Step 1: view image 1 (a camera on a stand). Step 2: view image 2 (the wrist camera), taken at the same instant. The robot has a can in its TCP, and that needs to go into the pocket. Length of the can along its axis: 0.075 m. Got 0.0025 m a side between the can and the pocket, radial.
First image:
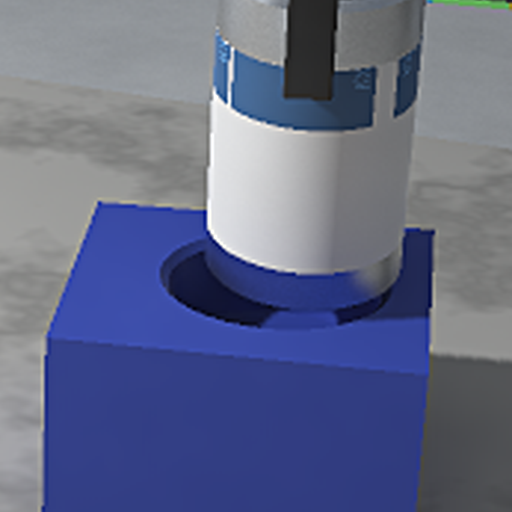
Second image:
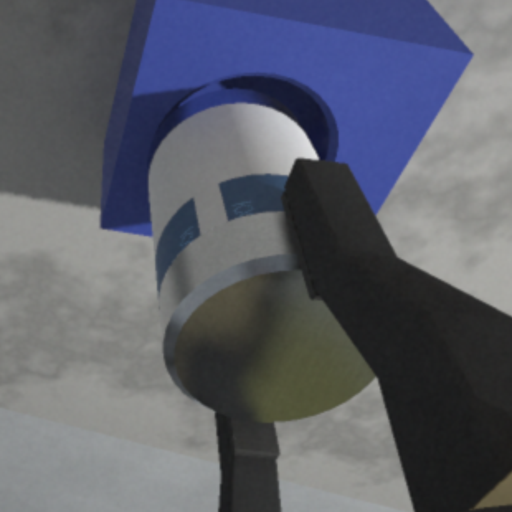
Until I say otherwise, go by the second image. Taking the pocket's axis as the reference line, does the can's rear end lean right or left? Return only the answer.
right

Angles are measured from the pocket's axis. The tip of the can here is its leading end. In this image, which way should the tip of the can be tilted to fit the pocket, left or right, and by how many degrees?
Right, 3 degrees

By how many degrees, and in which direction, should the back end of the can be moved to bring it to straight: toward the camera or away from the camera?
6°, away from the camera

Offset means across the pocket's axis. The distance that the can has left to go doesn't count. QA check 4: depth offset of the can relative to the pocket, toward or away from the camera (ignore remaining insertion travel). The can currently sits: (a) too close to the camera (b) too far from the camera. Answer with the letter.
a

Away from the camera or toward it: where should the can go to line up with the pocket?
Away from it
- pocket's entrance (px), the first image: [275, 278]
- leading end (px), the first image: [301, 266]
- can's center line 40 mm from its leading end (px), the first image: [312, 109]
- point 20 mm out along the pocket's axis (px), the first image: [280, 197]
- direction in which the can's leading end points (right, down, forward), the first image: [0.03, 0.87, 0.49]
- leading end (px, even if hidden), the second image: [224, 159]
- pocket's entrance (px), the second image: [242, 156]
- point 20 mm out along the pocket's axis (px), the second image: [252, 199]
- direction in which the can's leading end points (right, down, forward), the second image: [0.04, -0.57, 0.82]
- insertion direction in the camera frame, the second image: [0.05, -0.66, 0.75]
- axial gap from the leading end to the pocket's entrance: 3.9 mm
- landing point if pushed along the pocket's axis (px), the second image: [223, 151]
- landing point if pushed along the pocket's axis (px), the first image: [300, 281]
